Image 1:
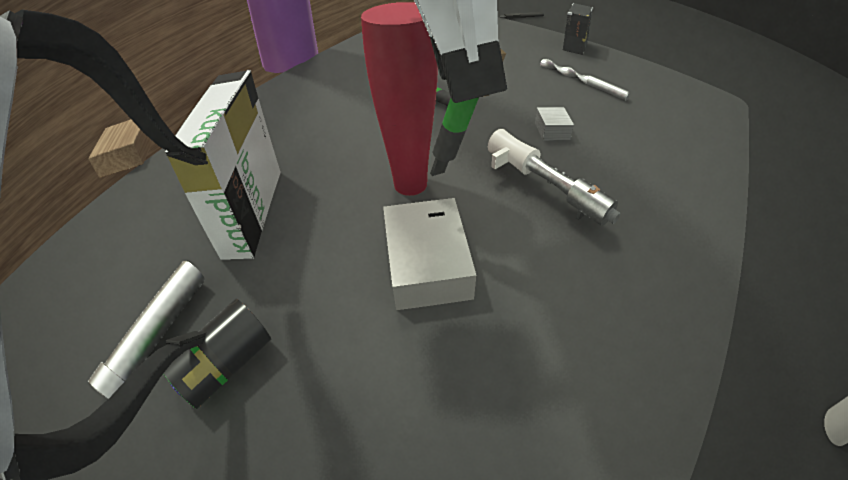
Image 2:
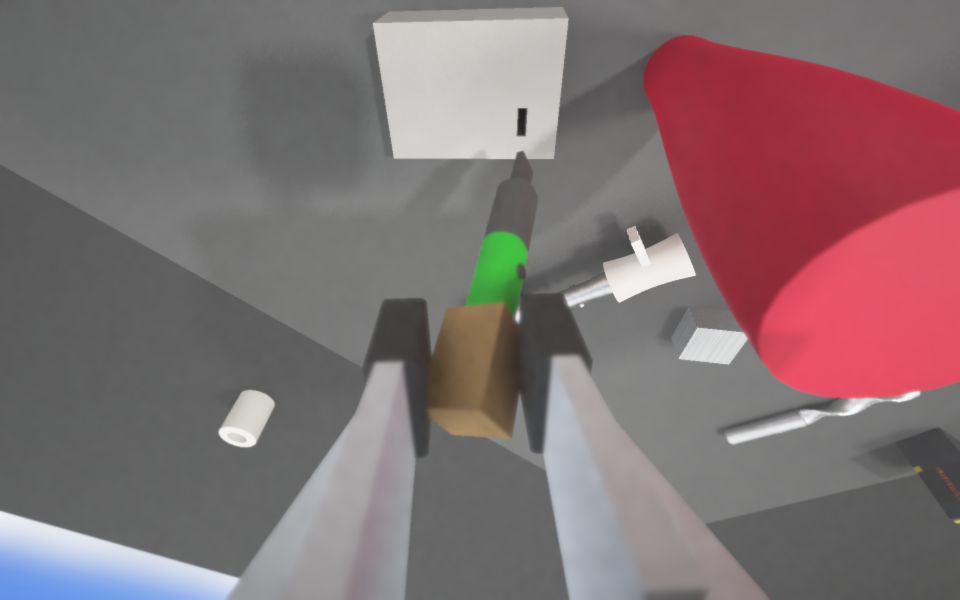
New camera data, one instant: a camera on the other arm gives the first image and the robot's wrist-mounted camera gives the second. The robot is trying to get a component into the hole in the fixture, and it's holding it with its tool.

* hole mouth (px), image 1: (436, 214)
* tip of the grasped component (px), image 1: (437, 173)
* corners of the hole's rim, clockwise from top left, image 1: (428, 213), (443, 211), (444, 215), (429, 217)
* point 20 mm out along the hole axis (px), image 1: (435, 185)
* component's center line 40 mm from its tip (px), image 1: (460, 108)
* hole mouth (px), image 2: (521, 122)
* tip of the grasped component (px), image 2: (525, 162)
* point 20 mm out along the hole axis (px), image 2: (522, 148)
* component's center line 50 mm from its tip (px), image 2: (488, 320)
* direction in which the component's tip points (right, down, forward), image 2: [0.22, -0.81, 0.54]
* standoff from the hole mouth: 27 mm
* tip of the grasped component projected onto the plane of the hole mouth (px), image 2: (524, 125)
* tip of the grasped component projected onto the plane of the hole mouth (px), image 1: (437, 213)
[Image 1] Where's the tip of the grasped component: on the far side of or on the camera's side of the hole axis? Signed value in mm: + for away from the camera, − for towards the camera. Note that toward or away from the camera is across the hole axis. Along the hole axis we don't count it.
+1
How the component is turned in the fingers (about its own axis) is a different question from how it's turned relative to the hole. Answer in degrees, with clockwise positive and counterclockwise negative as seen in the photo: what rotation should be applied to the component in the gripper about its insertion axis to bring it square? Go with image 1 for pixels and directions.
+27°
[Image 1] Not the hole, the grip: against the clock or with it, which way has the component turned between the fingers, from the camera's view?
against
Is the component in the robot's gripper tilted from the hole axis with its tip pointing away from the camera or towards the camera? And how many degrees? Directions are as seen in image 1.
away, 6°
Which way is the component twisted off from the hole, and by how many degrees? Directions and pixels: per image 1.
Counterclockwise, 23°
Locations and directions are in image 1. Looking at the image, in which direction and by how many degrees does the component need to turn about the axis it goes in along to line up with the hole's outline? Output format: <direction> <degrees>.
clockwise 23
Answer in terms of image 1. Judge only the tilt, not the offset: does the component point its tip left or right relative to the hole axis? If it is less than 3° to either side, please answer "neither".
left
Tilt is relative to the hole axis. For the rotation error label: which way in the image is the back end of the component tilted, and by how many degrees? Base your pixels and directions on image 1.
Right, 15°
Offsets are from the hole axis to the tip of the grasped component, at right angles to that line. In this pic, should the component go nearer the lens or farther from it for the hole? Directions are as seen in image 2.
Nearer
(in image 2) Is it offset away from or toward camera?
Away
